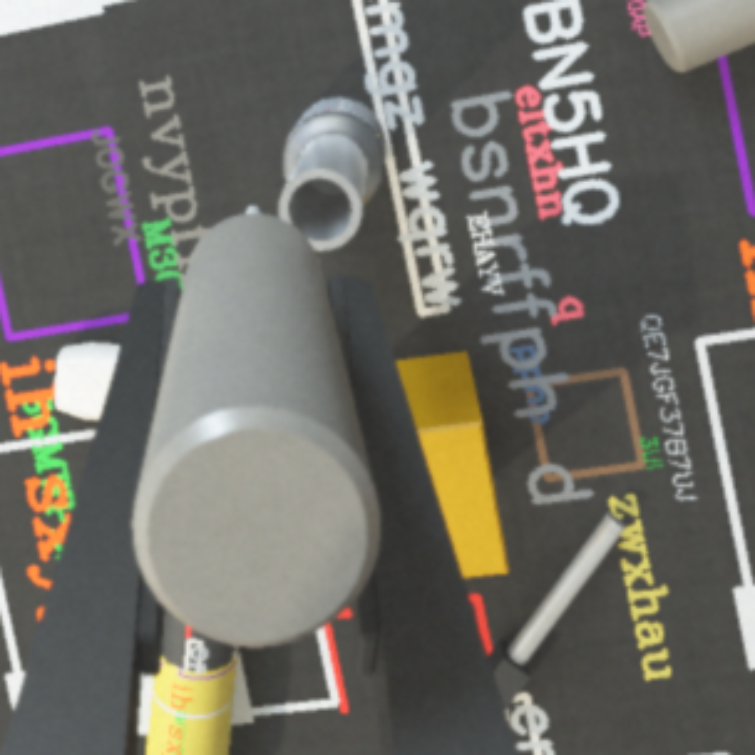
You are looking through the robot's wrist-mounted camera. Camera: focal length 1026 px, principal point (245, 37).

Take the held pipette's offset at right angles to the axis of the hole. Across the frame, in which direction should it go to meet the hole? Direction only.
right
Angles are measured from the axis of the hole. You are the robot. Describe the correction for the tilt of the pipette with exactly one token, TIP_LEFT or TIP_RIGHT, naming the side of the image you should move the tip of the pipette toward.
TIP_RIGHT
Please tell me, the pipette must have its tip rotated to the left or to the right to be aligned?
To the right.
